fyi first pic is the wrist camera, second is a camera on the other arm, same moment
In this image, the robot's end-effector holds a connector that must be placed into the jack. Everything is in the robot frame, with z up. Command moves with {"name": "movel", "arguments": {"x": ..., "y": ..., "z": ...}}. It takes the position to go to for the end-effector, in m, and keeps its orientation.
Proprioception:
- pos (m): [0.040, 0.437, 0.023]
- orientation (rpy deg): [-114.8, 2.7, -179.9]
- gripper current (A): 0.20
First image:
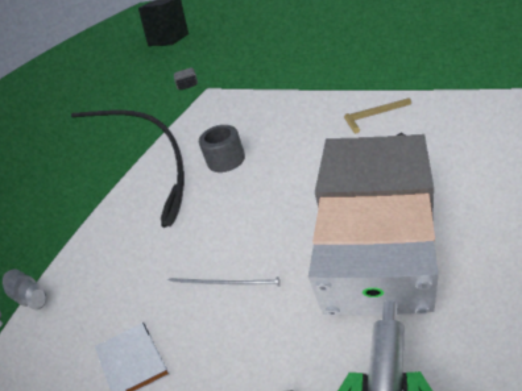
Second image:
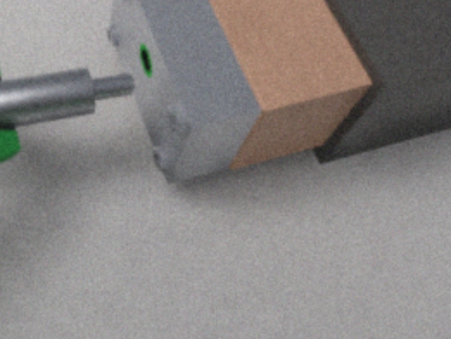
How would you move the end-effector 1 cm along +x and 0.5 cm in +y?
{"name": "movel", "arguments": {"x": 0.050, "y": 0.442, "z": 0.023}}

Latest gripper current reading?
0.20 A
